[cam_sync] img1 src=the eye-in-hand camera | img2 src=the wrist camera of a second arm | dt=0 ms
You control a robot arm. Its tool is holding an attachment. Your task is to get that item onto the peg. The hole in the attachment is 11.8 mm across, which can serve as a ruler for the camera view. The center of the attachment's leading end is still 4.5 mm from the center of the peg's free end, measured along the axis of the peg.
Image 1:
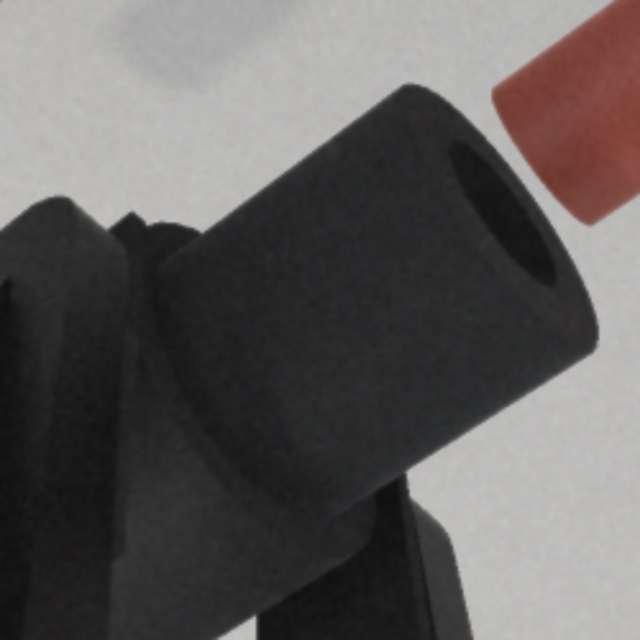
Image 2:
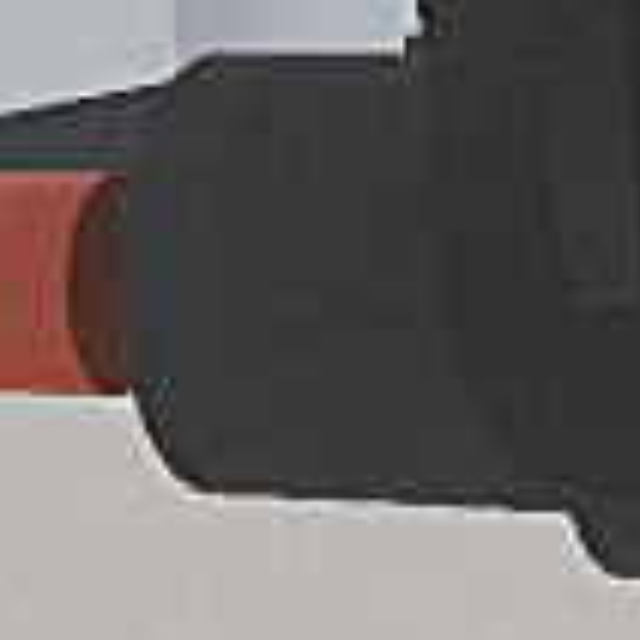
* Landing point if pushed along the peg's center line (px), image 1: [558, 173]
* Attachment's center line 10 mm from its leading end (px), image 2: [401, 280]
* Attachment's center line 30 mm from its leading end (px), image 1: [170, 440]
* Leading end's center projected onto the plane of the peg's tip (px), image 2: [132, 274]
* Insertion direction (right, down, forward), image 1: [0.75, -0.58, -0.33]
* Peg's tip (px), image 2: [118, 286]
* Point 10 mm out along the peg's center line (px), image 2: [302, 290]
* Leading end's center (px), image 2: [213, 276]
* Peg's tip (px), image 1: [542, 155]
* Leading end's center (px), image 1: [503, 211]
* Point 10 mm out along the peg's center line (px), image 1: [421, 240]
